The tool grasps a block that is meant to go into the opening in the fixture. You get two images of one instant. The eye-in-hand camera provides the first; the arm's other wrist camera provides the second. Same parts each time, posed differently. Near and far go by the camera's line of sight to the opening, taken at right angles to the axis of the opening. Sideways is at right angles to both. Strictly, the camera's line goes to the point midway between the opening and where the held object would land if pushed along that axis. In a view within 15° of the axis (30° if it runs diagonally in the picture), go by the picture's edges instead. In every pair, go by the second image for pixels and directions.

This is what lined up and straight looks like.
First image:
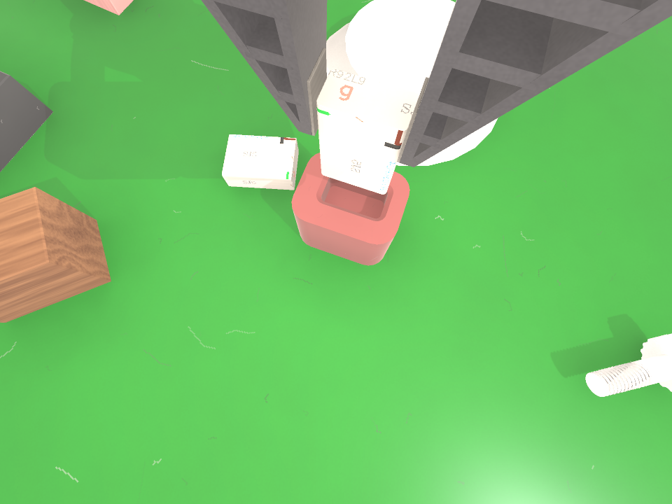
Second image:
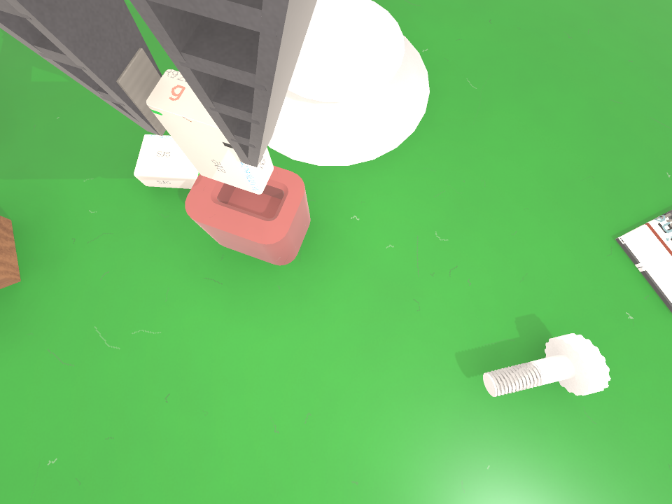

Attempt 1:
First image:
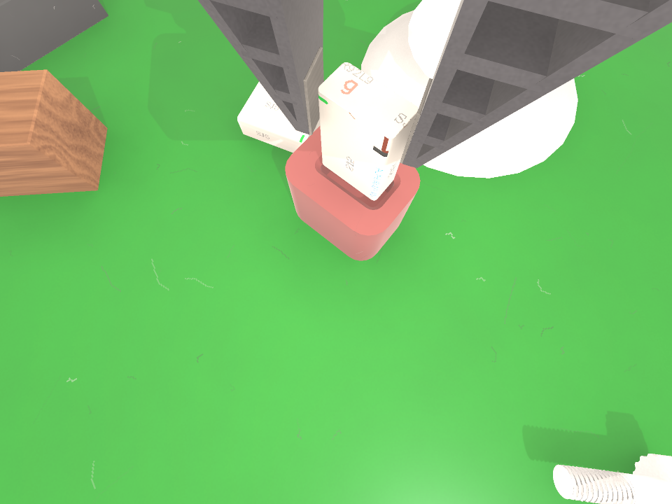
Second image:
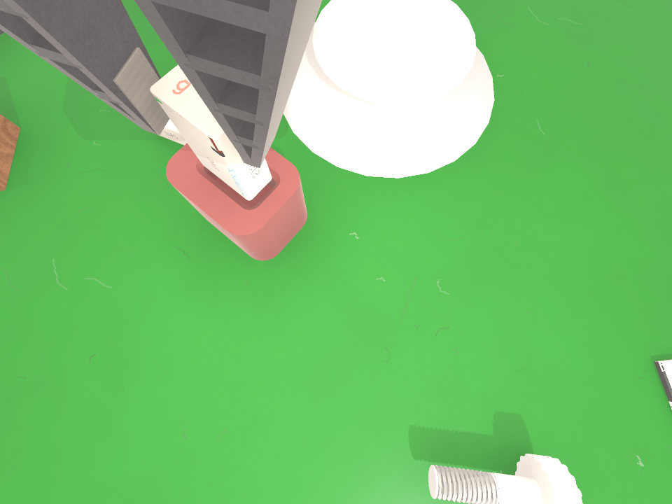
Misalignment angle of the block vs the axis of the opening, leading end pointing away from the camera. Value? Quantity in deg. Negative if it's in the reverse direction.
0
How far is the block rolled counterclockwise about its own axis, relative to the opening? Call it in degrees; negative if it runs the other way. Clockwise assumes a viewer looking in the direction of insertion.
0
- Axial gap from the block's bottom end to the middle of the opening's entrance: 1.5 mm

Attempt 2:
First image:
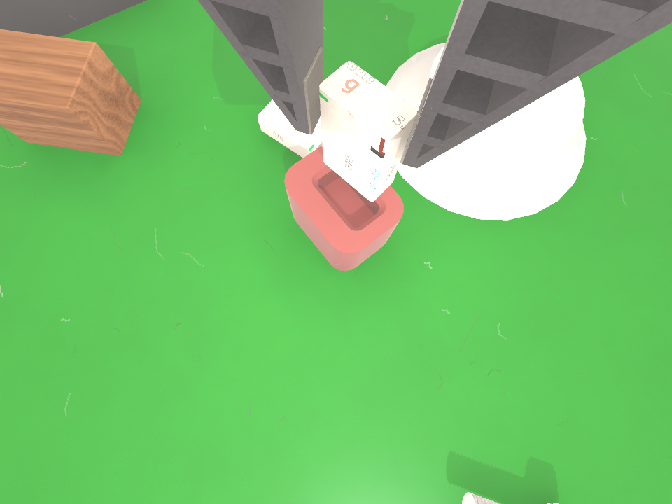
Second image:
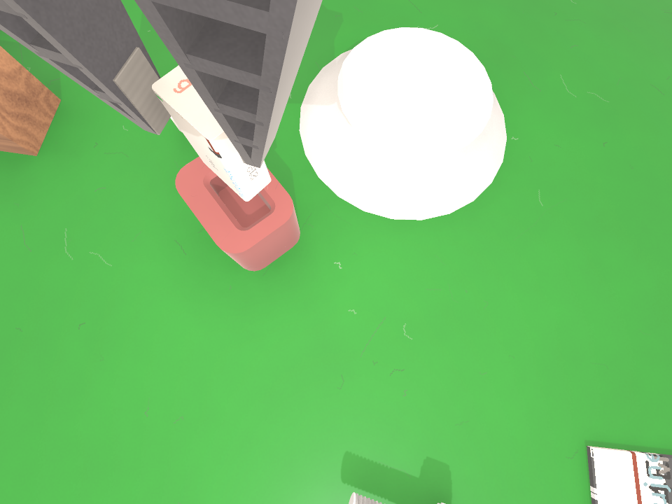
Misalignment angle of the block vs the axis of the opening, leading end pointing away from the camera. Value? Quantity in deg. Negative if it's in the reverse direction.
-2
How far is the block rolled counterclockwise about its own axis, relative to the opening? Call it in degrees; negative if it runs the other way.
8
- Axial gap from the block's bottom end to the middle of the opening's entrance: 13.4 mm

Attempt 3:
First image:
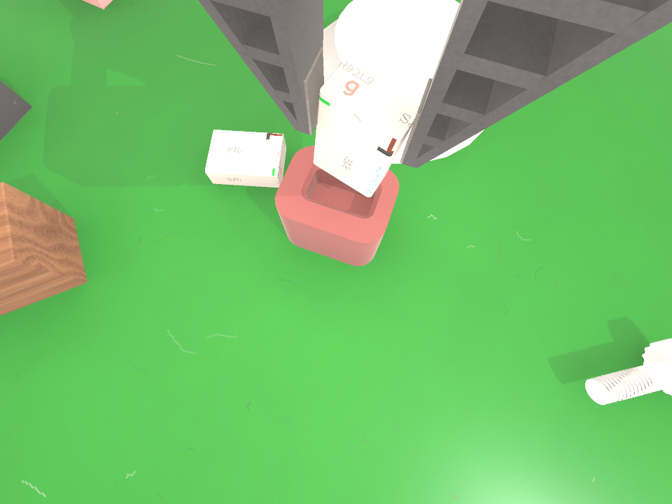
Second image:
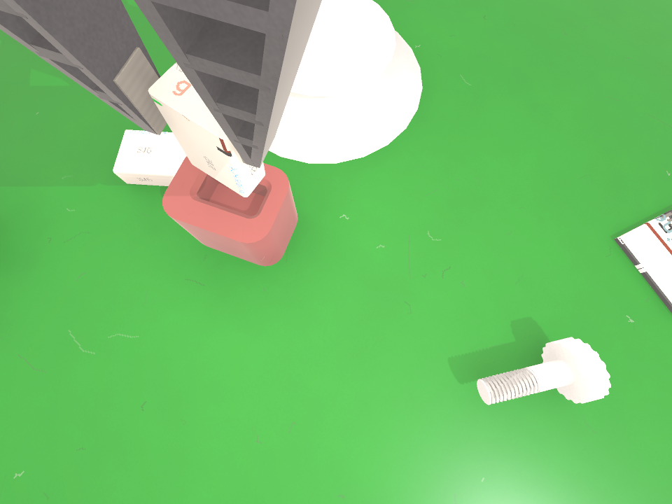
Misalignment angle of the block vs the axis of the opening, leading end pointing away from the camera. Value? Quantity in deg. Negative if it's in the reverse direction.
5
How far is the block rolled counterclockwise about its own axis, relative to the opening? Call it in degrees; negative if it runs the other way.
-12
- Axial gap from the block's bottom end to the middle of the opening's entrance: 11.9 mm
